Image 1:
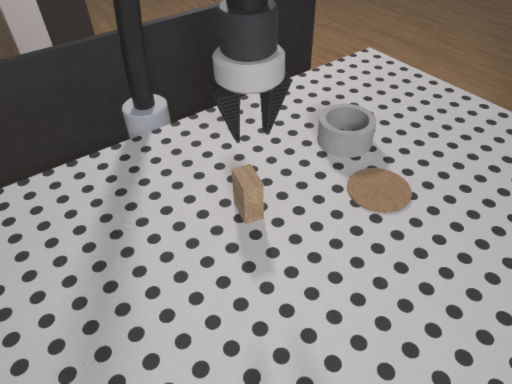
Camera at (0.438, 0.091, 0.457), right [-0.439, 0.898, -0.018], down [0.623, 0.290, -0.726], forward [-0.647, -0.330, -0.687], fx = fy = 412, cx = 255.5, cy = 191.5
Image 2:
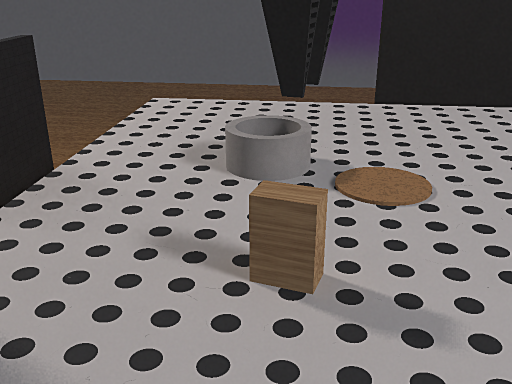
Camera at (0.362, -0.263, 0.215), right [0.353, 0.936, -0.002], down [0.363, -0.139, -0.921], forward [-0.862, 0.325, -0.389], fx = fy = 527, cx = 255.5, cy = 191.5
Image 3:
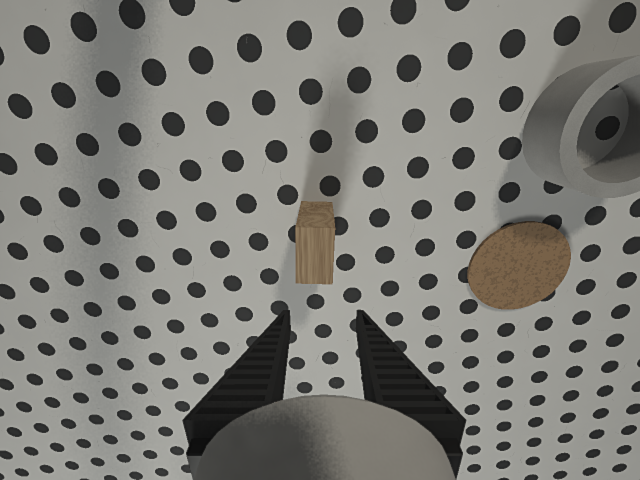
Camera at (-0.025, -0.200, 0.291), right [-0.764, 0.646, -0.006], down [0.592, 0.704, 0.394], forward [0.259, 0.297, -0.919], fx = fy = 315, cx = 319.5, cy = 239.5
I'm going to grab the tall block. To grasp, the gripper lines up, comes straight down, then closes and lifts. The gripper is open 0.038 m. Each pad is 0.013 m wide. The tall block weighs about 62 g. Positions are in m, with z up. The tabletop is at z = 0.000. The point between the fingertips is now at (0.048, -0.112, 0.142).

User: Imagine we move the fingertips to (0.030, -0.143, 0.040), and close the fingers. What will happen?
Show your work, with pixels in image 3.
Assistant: Open fingertips: (292, 208) and (338, 207)
Their height above the table: 0.040 m
Way in: clear.
The fingers overlap it by 0.031 m from their tips.
Width at the pads: 0.029 m
Once gripped, the pads press on it head-on.
Weight: about 62 g
Center of mass: (315, 239), 0.024 m horizontally from the middle of where it's gripped
The pads can hold that.
Answer: It's held firmly, and lifts cleanly.
